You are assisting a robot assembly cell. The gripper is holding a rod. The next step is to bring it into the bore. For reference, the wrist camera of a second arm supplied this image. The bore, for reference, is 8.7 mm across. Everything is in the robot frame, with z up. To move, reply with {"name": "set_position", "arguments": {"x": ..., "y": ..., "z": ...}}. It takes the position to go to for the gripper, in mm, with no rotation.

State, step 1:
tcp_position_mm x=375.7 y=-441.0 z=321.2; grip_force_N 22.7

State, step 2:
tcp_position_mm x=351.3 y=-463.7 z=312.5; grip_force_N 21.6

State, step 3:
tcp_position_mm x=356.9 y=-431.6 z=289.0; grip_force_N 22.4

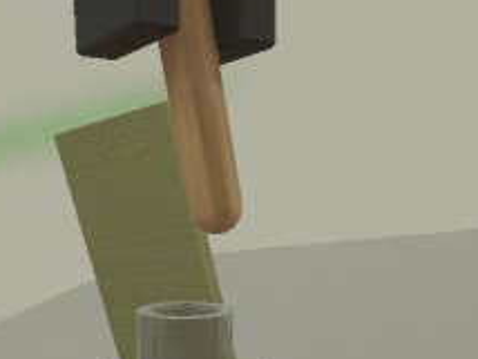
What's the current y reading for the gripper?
-431.6
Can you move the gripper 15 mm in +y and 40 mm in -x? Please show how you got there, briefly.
Now at x=356.9 y=-431.6 z=289.0
Move by x=-40.0 y=15.0 z=0.0
x: 356.9 - 40.0 = 316.9
y: -431.6 + 15.0 = -416.6
z: 289.0 + 0.0 = 289.0
Final answer: {"name": "set_position", "arguments": {"x": 316.9, "y": -416.6, "z": 289.0}}
